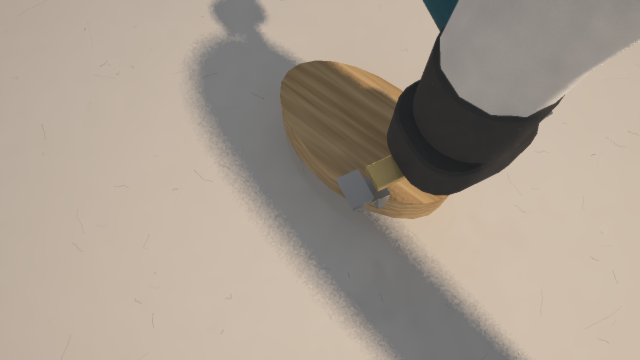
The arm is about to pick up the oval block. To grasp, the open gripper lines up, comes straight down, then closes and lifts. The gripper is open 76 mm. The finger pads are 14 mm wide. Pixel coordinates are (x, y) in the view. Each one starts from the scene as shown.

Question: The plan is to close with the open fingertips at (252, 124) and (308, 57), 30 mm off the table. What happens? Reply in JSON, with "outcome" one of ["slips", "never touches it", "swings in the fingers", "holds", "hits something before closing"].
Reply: {"outcome": "slips"}

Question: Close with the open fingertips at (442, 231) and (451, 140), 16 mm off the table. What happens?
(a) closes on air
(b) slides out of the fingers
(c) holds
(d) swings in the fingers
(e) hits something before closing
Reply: b
